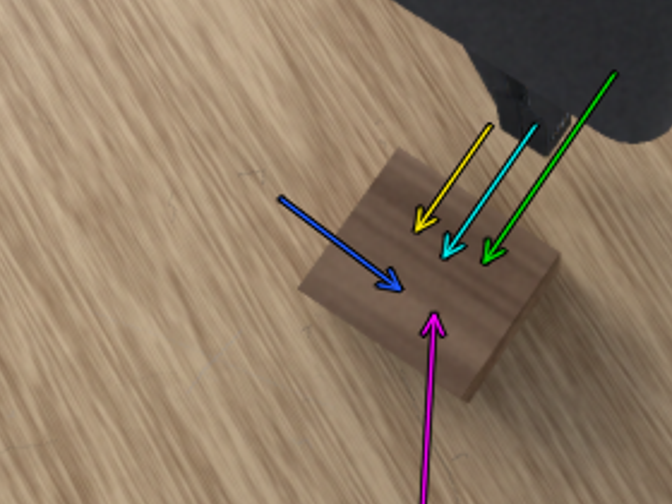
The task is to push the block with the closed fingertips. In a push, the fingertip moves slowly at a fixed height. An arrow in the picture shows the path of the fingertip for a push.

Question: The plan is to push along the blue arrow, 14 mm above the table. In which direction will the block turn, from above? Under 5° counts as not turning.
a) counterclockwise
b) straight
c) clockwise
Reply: a

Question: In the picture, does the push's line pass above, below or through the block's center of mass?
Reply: Below it

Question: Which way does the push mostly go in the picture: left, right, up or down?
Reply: right

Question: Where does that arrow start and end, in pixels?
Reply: From (281, 199) to (399, 289)
